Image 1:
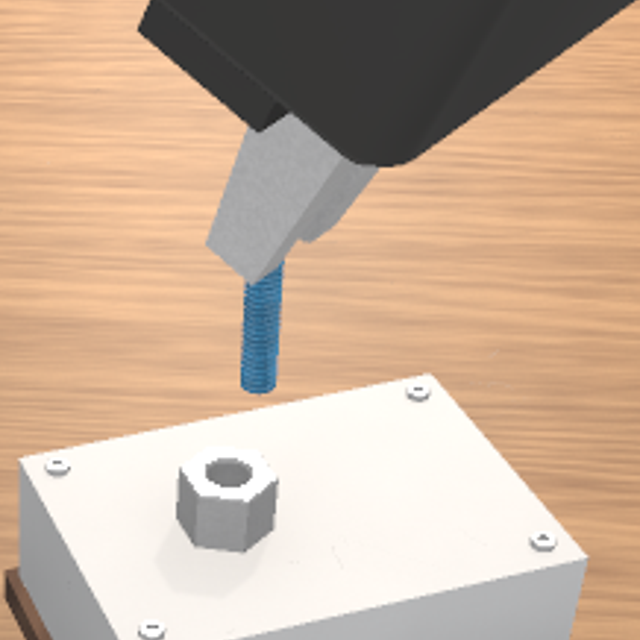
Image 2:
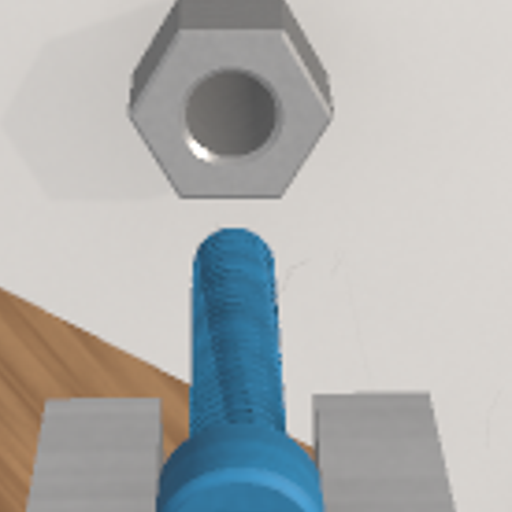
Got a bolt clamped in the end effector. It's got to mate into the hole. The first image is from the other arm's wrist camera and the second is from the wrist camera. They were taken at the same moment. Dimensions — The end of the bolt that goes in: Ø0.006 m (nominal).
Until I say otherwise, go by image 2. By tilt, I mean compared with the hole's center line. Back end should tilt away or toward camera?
away
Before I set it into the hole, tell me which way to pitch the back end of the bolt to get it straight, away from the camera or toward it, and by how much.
Away from the camera by 2°
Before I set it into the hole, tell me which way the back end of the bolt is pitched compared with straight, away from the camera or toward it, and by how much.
Toward the camera by 2°
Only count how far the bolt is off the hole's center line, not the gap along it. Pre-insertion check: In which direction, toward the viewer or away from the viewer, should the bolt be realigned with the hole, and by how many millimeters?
Toward the viewer, 4.2 mm
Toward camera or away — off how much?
4.2 mm away from the camera.
